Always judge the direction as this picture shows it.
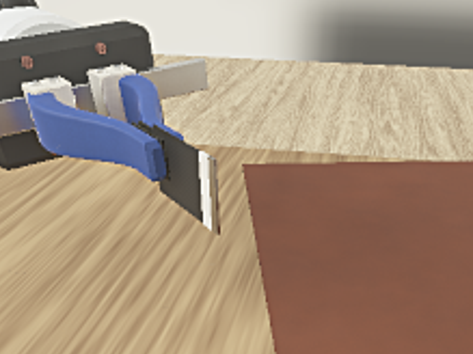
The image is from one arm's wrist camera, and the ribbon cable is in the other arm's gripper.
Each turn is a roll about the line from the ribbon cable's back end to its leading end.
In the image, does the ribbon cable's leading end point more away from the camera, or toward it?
toward
